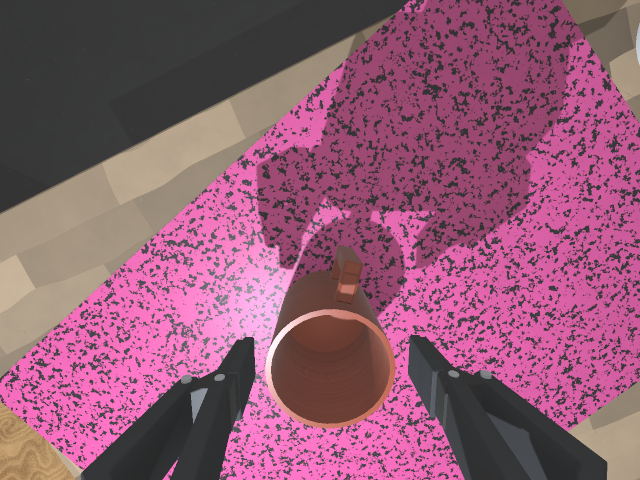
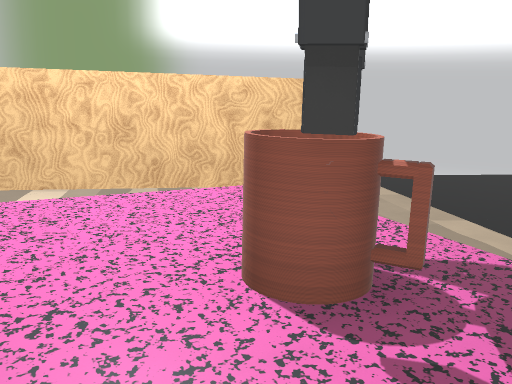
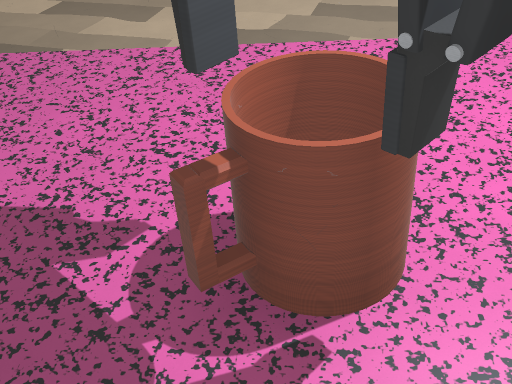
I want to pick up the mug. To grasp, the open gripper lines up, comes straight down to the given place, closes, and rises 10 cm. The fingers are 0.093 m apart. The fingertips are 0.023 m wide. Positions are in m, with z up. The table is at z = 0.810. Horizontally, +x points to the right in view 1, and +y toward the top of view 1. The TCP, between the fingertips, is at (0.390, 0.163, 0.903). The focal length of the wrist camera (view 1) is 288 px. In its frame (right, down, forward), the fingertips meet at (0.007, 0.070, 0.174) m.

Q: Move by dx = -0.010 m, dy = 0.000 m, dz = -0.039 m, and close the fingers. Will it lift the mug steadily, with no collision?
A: No
